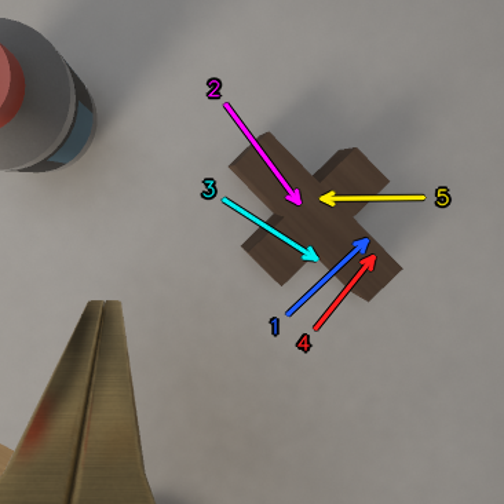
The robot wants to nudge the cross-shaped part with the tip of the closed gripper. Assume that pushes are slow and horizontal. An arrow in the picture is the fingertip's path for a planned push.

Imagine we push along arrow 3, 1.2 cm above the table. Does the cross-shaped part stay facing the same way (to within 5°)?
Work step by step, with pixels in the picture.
The push goes from (224, 199) to (315, 258).
In the picture, it goes mostly right.
The center of mass is at (311, 215).
The push's line passes below the center of mass.
Pushing right, below the center of mass, turns it counterclockwise.
Answer: No.
